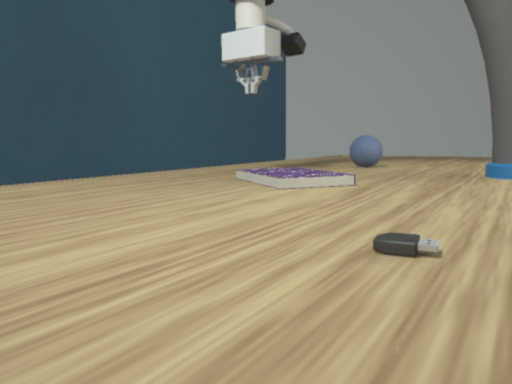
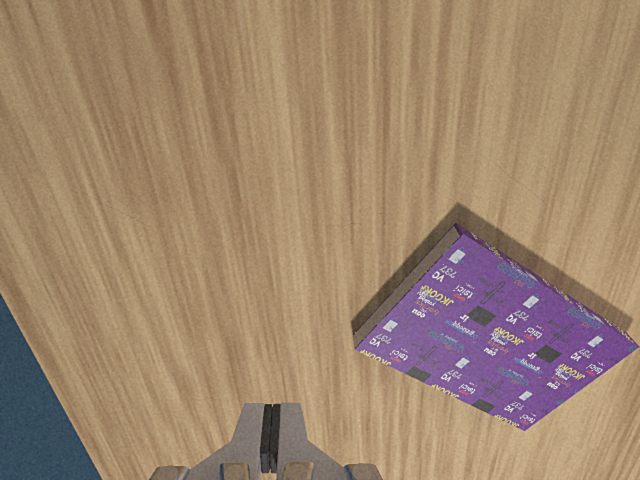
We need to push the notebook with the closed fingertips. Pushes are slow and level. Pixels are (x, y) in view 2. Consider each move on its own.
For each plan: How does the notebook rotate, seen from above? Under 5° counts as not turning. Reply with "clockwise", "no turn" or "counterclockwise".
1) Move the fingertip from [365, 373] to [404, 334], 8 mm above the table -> clockwise
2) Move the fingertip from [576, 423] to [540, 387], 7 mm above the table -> no turn
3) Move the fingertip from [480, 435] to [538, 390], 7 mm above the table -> counterclockwise
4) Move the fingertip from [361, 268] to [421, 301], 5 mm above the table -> no turn
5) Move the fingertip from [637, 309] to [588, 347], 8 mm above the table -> clockwise
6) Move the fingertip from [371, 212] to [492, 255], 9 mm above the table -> clockwise
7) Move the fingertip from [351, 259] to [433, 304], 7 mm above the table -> no turn
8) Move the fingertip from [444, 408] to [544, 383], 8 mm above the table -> counterclockwise
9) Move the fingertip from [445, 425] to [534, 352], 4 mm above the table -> counterclockwise
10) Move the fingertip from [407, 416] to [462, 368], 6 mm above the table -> no turn
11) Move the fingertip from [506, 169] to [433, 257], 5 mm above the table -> counterclockwise
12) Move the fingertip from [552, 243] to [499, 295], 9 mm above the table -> counterclockwise
